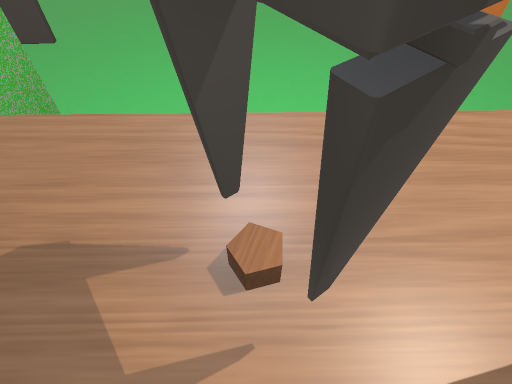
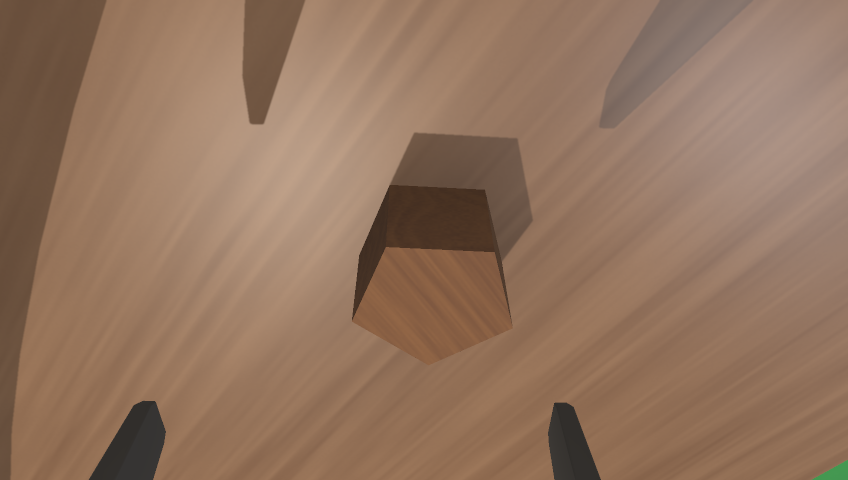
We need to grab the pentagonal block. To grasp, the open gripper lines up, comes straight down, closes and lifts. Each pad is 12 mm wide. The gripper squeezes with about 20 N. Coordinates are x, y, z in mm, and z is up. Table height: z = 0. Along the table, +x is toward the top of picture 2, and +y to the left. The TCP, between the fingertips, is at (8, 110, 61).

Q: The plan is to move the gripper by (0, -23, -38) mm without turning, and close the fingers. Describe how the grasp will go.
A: It slips out of the fingers as they lift.

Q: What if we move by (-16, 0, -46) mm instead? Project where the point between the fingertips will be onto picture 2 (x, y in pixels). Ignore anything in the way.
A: (373, 310)
